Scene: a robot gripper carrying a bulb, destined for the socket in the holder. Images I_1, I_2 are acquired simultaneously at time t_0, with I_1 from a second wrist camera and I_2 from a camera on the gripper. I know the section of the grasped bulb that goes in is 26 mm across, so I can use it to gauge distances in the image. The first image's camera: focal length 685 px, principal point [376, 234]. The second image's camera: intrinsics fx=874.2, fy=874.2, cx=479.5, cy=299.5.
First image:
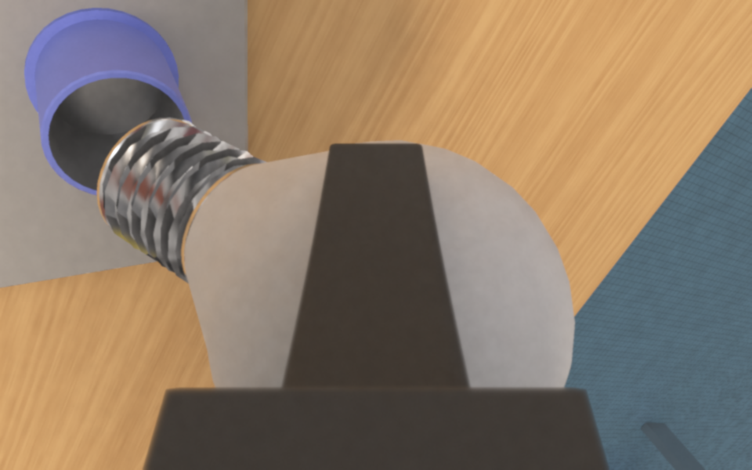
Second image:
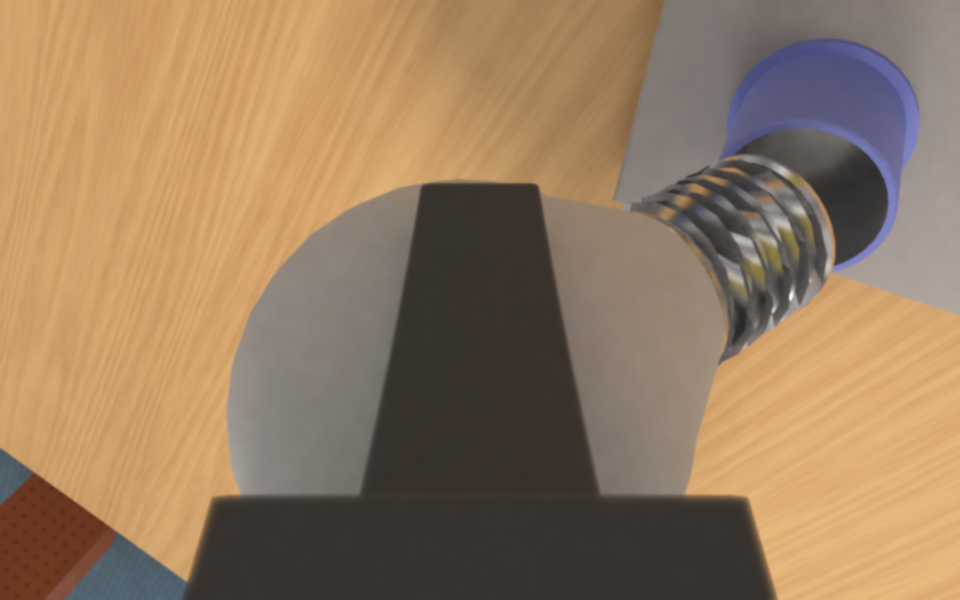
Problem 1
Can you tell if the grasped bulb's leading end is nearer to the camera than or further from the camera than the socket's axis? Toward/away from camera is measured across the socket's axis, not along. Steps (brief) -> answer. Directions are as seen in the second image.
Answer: The second image: leading end at [762, 231], socket at [798, 202]
The first image: leading end at [153, 178], socket at [120, 138]
Let g be the gap along the axis, d the offset away from the second image's camera, and s the offset to the right in the second image
s ≈ -4.1 mm
In the second image it looks 5.3 mm out along the axis: 0.51 g + 0.86 d + 0.02 s = 5.3
In the first image it looks 8.6 mm out along the axis: 0.49 g - 0.87 d - 0.01 s = 8.6
Solving: g = 13.9 mm, d = -2.0 mm
Final answer: nearer

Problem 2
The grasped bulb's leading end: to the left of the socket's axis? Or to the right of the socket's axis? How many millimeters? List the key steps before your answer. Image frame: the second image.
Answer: Leading end at [762, 231], socket at [798, 202]
Gap along the axis ≈ 13.8 mm
Pushed straight in, it lands at [776, 186]
Its miss has a component of 26.1 px to the left
Scale that way ≈ 6.43 px/mm
Offset = 26.1 / 6.43 = 4.1 mm
Final answer: left, 4.1 mm

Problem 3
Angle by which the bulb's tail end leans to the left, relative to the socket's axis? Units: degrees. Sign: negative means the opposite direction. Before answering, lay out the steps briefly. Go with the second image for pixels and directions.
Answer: Leading end at [762, 231]
50 mm back along its center line: [514, 378]
If it were straight, that would be at [688, 469]
The difference has a component of 196.4 px to the left
At about 8.59 px/mm, that's 196.4 / 8.59 = 22.9 mm
Its tail end leans asin(22.9 / 50) = 27° that way, so its leading end points to the right
Final answer: 27
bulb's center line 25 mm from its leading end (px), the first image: [241, 231]
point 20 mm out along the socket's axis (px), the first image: [134, 191]
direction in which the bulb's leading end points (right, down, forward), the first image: [-0.77, -0.41, 0.49]
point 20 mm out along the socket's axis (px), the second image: [780, 271]
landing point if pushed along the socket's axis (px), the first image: [142, 143]

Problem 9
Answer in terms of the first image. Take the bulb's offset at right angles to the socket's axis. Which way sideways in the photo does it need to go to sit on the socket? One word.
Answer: left

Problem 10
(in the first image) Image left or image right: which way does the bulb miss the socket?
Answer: Image right
